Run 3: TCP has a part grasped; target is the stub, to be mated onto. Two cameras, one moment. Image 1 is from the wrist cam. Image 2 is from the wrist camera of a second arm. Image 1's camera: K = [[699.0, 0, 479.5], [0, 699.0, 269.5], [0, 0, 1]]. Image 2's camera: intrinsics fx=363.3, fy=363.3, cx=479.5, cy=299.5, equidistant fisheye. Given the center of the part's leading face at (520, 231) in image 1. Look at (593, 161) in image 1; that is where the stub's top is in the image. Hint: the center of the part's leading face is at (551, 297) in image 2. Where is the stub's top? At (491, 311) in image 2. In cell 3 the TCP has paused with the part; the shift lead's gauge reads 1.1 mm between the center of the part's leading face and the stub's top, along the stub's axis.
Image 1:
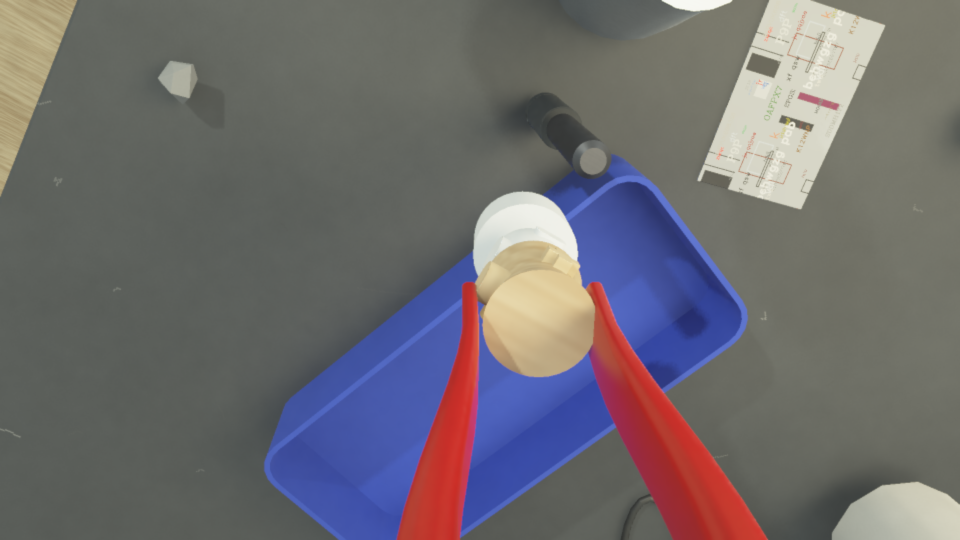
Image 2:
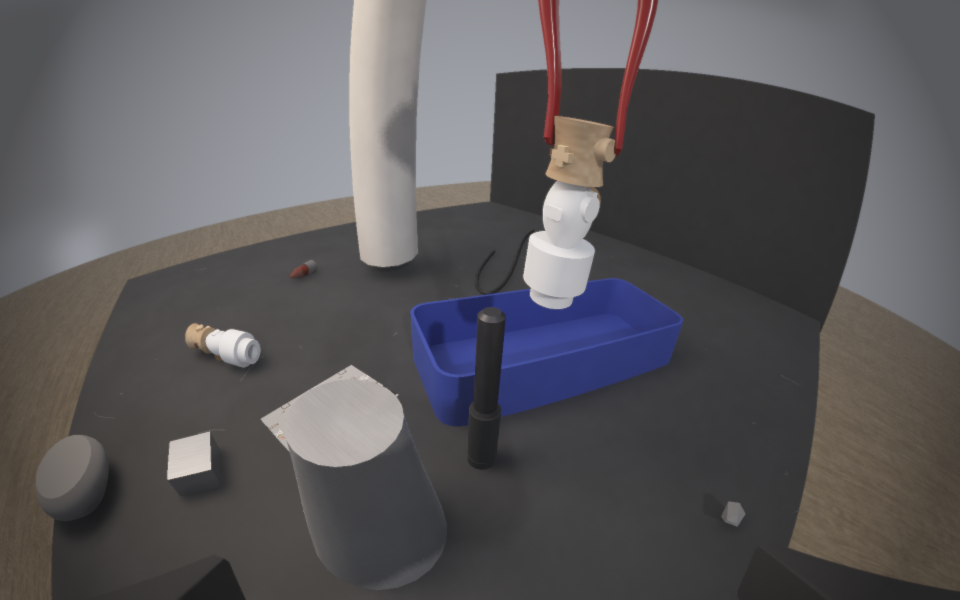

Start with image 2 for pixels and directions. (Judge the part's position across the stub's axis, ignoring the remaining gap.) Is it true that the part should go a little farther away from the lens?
No

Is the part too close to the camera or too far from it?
Too far
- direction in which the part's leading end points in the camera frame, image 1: [0.01, -0.29, 0.96]
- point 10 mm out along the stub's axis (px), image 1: (600, 168)

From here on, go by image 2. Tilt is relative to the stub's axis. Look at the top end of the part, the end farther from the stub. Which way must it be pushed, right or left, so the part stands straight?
Left

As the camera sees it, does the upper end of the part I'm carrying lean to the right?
Yes

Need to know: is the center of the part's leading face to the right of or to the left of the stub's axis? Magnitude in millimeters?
right, 25.7 mm

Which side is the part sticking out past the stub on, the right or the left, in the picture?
right
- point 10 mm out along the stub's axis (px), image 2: (493, 290)
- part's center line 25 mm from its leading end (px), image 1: (524, 252)

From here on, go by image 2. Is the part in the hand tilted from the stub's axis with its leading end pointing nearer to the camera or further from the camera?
further

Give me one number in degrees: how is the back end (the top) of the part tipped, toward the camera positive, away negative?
+5°
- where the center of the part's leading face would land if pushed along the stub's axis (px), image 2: (550, 299)
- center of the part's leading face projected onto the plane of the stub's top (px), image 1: (520, 230)
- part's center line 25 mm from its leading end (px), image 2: (561, 248)

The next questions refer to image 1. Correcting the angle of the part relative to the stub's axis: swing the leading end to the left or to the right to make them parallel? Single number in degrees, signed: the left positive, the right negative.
+4

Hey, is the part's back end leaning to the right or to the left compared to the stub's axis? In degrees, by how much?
left, 4 degrees
